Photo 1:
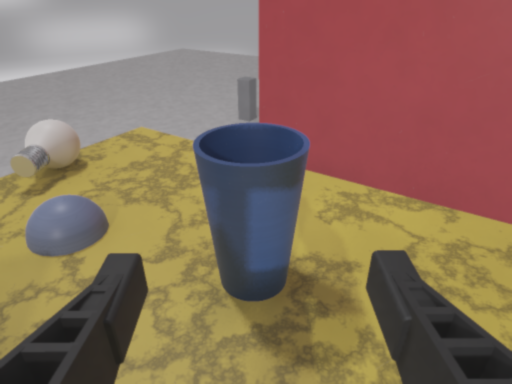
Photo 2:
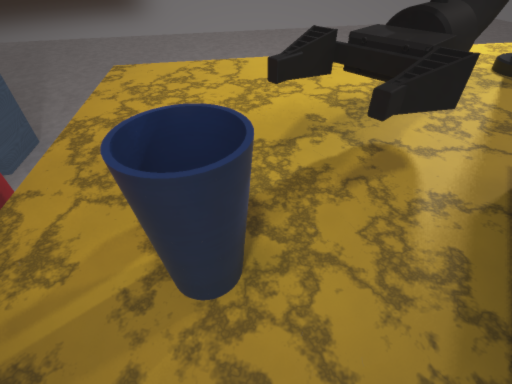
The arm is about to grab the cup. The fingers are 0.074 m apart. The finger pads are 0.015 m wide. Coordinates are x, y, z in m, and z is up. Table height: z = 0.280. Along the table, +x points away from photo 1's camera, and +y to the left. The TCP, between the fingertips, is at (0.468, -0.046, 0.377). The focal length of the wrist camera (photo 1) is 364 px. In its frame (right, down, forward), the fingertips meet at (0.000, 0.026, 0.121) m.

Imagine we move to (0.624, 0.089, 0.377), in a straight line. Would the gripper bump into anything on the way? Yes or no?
Yes

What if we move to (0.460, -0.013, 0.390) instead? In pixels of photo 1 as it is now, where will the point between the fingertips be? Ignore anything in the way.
(147, 257)

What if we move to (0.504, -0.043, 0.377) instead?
(250, 212)
